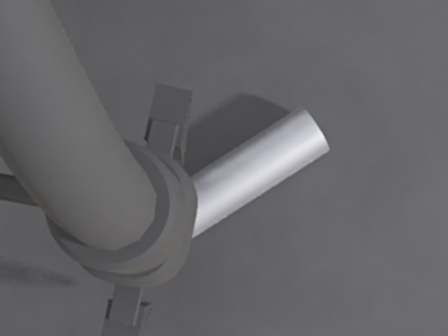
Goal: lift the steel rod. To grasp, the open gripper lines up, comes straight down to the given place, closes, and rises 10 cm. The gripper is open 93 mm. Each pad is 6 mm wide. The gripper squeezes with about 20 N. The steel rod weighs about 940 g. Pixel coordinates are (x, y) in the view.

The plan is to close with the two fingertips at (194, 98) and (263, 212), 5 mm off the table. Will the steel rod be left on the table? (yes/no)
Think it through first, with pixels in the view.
Way in: clear.
The fingers overlap it by 30 mm from their tips.
Width at the pads: 35 mm
Once gripped, the pads press on it head-on.
Weight: about 940 g
Center of mass: (239, 177), 2 mm horizontally from the middle of where it's gripped
The pads can hold that.
Answer: no
